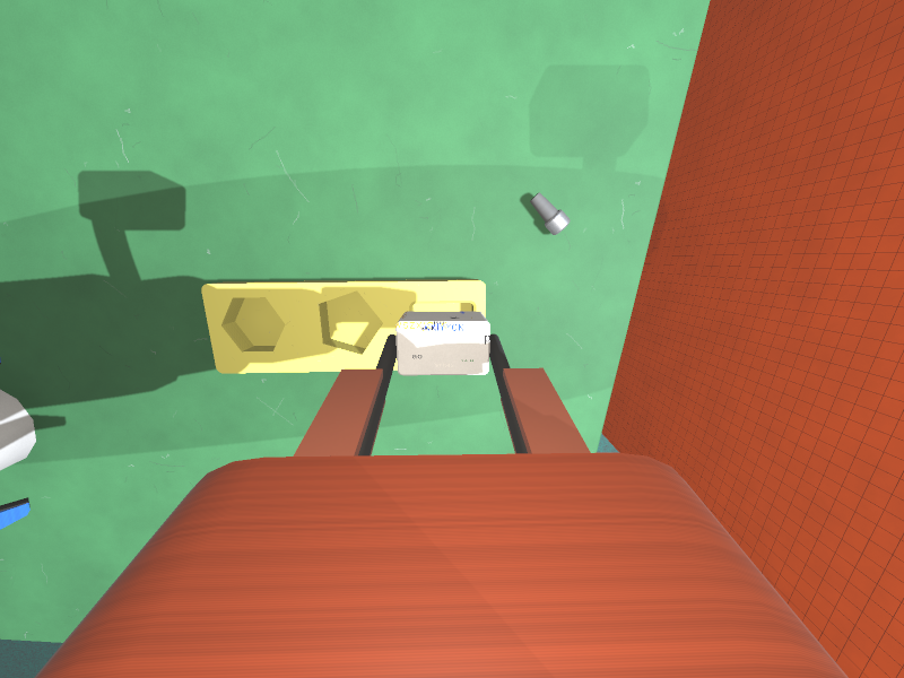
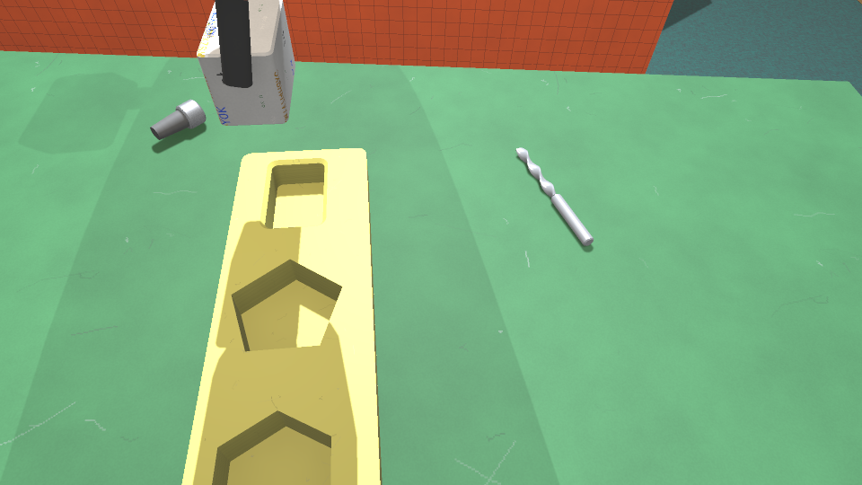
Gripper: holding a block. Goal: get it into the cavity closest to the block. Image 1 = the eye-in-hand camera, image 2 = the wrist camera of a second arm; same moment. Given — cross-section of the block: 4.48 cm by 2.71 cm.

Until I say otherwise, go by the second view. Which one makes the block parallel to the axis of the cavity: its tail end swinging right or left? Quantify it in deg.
0 degrees
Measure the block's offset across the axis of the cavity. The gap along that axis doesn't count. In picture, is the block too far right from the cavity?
No
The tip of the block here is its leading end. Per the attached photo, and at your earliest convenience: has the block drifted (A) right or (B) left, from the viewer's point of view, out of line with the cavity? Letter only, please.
B
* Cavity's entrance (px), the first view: (443, 322)
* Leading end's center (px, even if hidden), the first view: (443, 334)
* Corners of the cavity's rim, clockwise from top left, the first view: (411, 303), (473, 303), (473, 340), (413, 341)
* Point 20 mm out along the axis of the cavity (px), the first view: (443, 327)
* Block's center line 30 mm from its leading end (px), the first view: (443, 348)
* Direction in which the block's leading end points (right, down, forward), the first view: [-0.03, -0.24, 0.97]
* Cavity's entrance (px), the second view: (295, 191)
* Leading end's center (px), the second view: (260, 93)
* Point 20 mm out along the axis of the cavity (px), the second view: (288, 162)
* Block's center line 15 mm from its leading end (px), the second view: (252, 61)
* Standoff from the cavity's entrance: 60 mm
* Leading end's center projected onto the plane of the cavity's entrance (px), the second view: (286, 191)
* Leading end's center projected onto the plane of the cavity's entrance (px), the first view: (443, 316)
